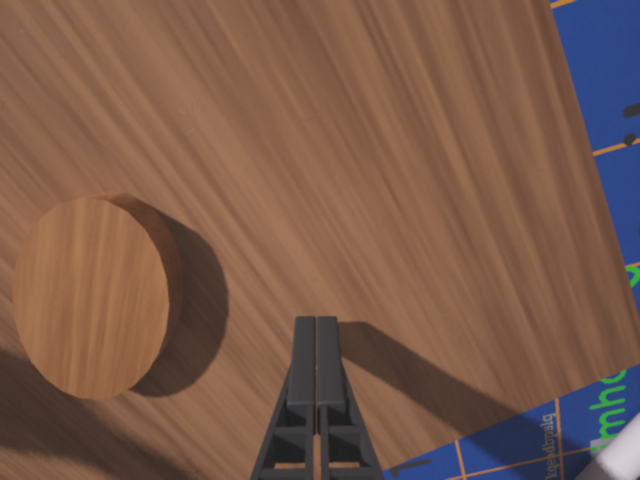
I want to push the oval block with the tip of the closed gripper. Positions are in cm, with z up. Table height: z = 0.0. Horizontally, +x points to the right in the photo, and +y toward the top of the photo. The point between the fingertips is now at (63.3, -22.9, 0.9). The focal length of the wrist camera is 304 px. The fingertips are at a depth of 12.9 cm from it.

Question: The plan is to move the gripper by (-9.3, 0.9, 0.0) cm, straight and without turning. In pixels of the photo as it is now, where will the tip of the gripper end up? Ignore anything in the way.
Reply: (88, 312)

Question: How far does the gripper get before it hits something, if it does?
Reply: About 5.0 cm
